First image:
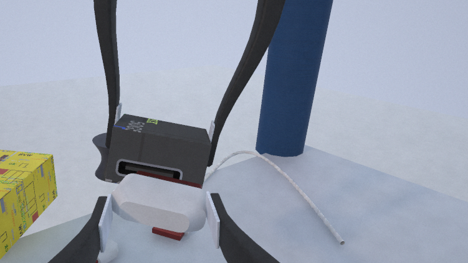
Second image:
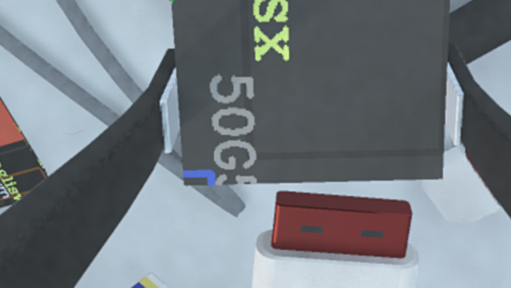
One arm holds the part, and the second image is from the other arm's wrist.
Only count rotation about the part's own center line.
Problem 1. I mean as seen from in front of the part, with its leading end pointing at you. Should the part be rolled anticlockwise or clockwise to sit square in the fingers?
Clockwise

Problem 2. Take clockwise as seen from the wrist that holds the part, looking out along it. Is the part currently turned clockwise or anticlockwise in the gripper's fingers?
Clockwise

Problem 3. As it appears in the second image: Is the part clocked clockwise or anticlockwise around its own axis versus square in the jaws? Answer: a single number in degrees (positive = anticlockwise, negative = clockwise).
+11

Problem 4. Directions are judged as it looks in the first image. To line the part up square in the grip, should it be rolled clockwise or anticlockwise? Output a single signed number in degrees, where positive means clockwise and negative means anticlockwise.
-11
